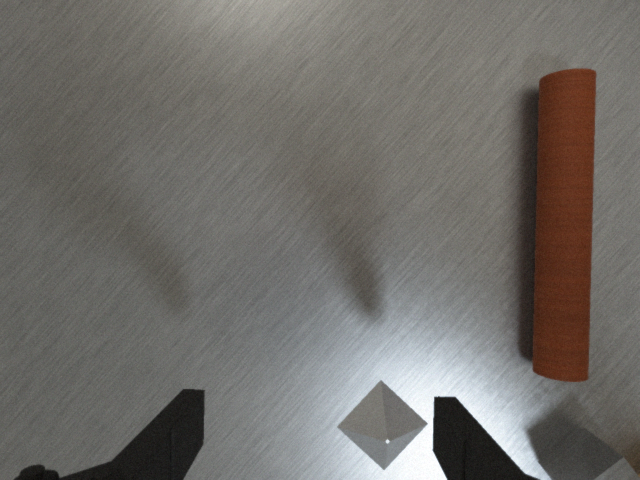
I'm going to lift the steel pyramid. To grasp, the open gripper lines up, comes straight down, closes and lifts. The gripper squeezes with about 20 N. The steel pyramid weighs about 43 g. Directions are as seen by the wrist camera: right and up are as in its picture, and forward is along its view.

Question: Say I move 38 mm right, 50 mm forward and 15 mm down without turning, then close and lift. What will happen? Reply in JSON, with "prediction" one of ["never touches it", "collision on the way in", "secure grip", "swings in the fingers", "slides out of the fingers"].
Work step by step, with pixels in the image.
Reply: Open fingertips: (313, 405) and (485, 410)
Their height above the table: 7 mm
Way in: clear.
The fingers overlap it by 8 mm from their tips.
They meet a corner or a slope.
That's too steep for friction to hold.
Answer: {"prediction": "slides out of the fingers"}
